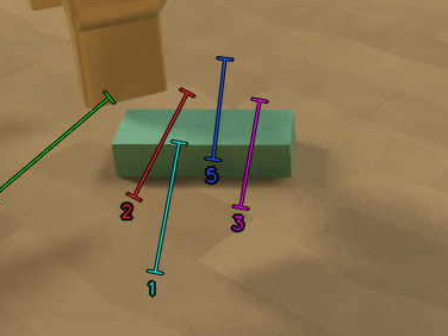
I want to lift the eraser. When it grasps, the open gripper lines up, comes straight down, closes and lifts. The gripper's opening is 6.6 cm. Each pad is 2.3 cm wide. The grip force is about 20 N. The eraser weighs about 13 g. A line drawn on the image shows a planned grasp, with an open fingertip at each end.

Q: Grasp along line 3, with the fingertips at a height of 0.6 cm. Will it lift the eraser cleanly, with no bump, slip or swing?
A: Yes
